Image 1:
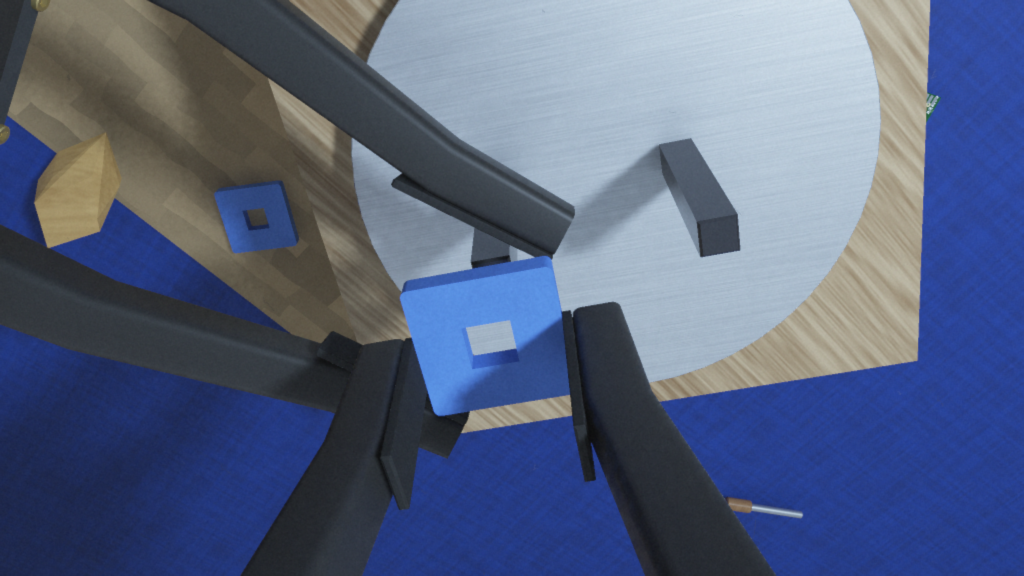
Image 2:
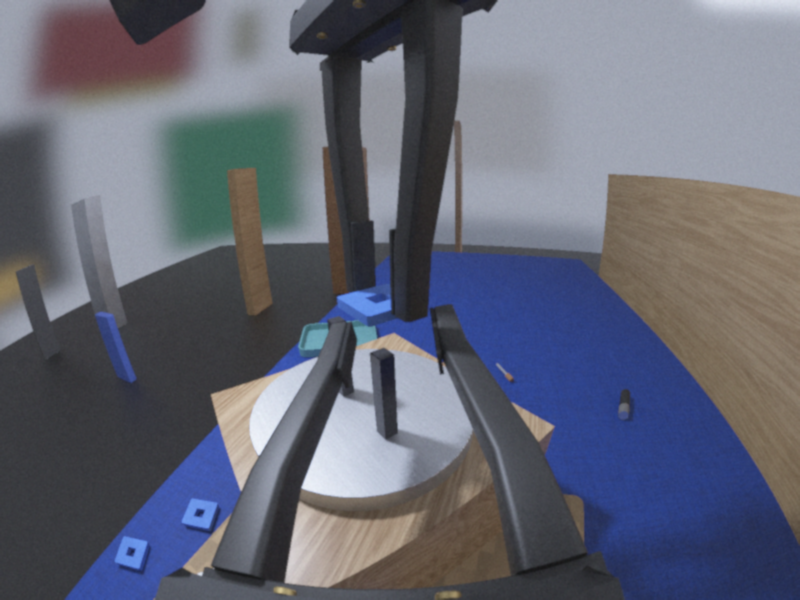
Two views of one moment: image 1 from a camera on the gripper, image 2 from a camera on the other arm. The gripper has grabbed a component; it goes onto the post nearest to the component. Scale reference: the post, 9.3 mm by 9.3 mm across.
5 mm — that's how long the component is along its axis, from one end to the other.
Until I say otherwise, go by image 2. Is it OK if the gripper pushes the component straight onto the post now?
Yes. It's lined up and straight, so push it straight on.
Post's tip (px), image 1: (494, 277)
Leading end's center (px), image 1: (491, 331)
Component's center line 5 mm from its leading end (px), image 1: (490, 344)
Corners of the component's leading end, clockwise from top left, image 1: (401, 280), (550, 254), (575, 379), (437, 402)
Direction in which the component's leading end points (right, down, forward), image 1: [0.00, -0.47, 0.88]
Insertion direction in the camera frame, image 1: [0.00, -0.47, 0.88]
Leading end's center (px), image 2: (379, 308)
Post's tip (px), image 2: (381, 352)
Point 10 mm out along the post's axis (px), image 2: (380, 335)
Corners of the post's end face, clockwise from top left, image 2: (371, 351), (384, 347), (392, 353), (379, 358)
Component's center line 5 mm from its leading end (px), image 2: (378, 298)
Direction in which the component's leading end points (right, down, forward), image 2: [0.03, 0.93, 0.36]
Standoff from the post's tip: 24 mm
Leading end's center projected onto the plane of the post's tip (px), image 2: (382, 352)
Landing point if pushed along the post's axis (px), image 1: (494, 277)
